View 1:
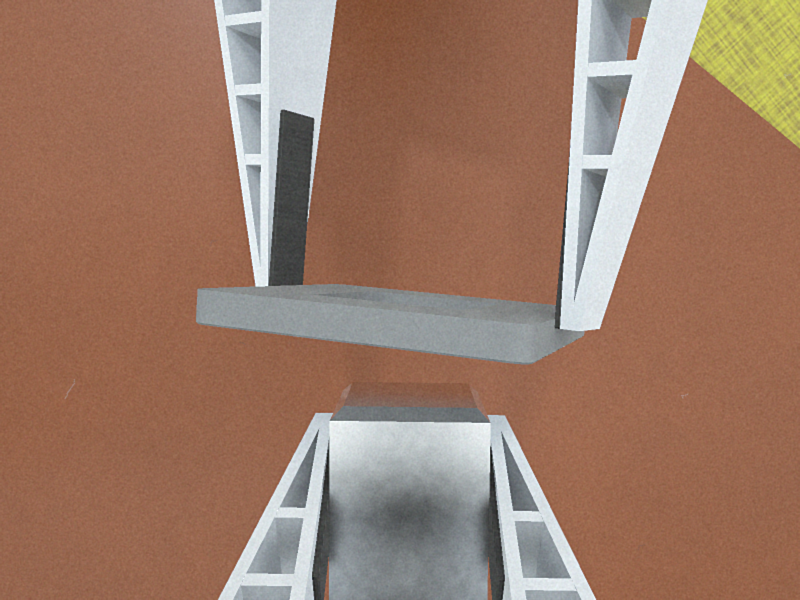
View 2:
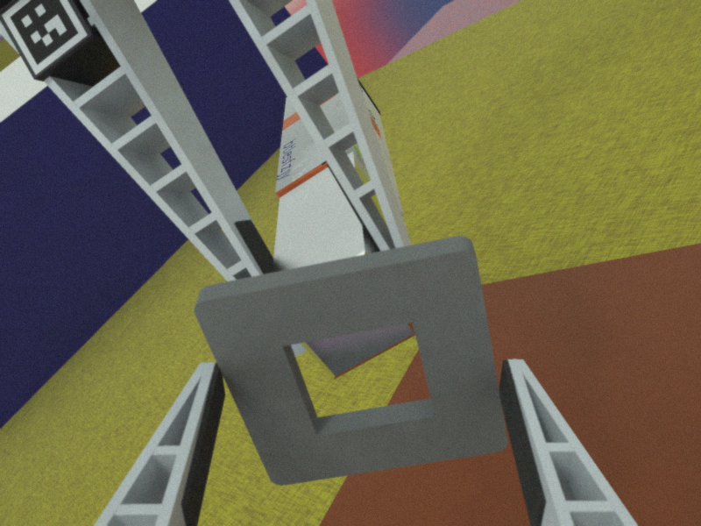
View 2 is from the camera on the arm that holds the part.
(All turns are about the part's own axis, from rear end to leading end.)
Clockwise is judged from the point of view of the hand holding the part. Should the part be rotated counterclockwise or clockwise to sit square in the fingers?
Clockwise
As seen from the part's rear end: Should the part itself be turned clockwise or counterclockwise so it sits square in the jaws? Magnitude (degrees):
Clockwise, 12 deg
